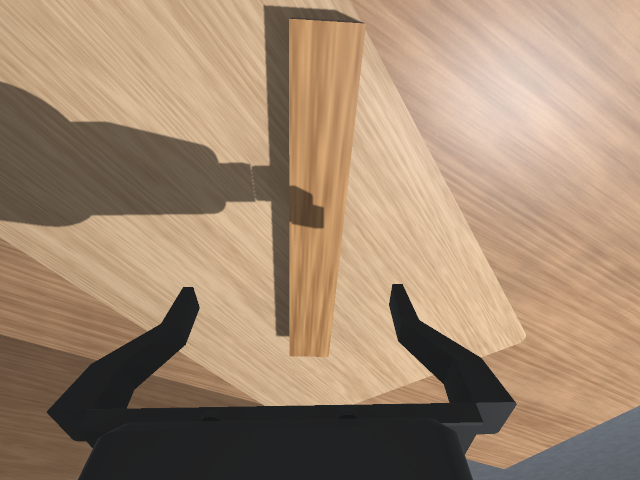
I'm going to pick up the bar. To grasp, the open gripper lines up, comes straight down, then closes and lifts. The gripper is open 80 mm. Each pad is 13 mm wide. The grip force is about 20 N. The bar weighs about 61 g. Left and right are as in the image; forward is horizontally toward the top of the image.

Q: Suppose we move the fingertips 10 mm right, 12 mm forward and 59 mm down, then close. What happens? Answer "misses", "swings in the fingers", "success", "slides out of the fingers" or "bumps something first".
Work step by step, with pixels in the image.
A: Open fingertips: (242, 202) and (391, 201)
Their height above the table: 8 mm
Way in: clear.
The fingers overlap it by 10 mm from their tips.
Width at the pads: 29 mm
Once gripped, the pads press on it head-on.
Weight: about 61 g
Center of mass: (315, 234), 21 mm horizontally from the middle of where it's gripped
The pads can hold that.
Answer: success
